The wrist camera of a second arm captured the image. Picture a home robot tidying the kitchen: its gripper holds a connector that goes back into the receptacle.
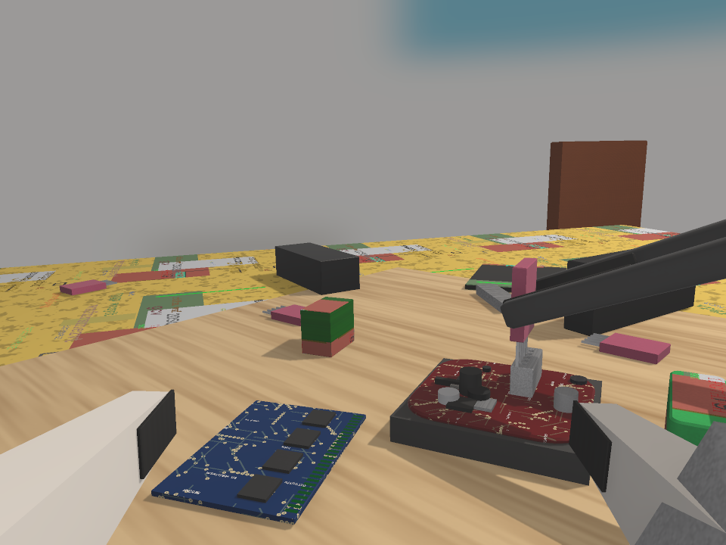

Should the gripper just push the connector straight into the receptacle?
No. Shift the connector 1.9 mm to the right and 3.0 mm further from the camera. Then guide it straight in.
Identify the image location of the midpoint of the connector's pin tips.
(521, 359)
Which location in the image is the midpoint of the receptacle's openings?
(527, 357)
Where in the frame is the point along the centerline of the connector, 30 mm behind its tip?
(524, 273)
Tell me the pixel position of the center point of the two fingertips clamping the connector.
(514, 305)
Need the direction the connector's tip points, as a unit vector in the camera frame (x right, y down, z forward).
[0.02, 0.98, 0.21]
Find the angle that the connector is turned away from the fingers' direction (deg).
68 deg
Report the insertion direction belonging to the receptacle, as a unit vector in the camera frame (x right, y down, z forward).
[0.02, 0.98, 0.21]
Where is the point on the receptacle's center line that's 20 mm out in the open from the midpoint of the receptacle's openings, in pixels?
(529, 301)
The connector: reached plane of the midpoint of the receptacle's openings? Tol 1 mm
Yes
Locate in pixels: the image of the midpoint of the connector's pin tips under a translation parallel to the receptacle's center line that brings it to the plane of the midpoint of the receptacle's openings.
(521, 359)
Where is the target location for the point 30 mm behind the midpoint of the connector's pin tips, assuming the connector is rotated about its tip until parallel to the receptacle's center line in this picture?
(524, 273)
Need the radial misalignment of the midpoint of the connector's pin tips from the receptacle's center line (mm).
3.6 mm
